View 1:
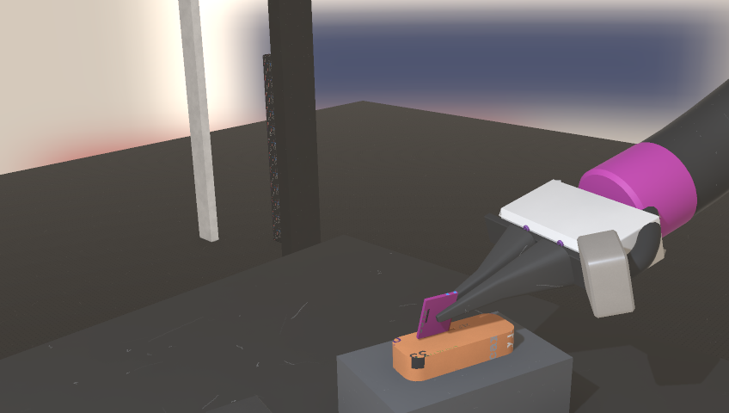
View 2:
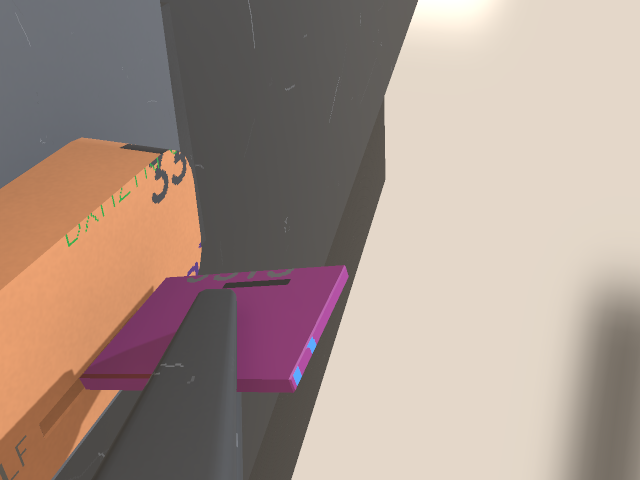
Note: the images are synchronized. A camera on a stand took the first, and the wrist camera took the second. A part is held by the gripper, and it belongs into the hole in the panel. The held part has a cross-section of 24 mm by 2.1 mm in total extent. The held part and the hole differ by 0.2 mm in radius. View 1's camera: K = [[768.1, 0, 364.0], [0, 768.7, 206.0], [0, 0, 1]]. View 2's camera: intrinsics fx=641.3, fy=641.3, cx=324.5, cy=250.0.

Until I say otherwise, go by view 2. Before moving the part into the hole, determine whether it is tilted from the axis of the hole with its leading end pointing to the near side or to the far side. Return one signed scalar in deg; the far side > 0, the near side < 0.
13

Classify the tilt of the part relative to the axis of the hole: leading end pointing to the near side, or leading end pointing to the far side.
far side

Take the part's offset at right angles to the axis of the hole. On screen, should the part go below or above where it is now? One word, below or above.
below

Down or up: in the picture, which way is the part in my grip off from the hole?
up

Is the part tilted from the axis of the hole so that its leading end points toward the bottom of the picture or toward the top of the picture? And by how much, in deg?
down, 10°

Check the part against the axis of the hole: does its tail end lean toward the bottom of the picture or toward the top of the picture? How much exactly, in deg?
up, 10°

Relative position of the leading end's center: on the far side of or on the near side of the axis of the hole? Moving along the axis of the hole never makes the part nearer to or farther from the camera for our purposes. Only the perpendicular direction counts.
far side

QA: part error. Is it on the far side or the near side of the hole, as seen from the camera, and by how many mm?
Far side, 3 mm

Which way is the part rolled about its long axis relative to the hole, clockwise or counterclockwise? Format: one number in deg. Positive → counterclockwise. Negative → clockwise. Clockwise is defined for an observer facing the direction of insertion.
0

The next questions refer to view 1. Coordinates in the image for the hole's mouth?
(439, 332)

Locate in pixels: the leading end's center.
(432, 334)

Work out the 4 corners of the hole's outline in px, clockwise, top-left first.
(422, 336), (453, 327), (455, 329), (424, 337)

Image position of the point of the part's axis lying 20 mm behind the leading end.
(438, 310)

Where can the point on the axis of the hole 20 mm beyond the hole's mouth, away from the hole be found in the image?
(439, 304)

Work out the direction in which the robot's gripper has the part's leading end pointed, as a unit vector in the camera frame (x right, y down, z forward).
[-0.12, 0.84, 0.53]

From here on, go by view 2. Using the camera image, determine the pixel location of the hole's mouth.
(96, 366)

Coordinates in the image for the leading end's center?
(128, 328)

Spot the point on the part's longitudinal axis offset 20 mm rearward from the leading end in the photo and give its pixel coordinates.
(243, 324)

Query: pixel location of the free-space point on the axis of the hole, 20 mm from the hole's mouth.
(223, 396)

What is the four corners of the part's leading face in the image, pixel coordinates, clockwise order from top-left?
(165, 277), (170, 287), (84, 389), (78, 378)

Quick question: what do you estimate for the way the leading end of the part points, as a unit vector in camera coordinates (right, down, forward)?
[-0.92, 0.07, 0.39]

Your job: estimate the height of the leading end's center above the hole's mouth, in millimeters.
2 mm

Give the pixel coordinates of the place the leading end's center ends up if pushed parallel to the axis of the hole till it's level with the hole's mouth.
(118, 326)

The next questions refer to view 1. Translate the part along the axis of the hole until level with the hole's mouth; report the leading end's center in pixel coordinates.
(432, 336)

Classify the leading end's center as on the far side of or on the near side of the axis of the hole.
near side
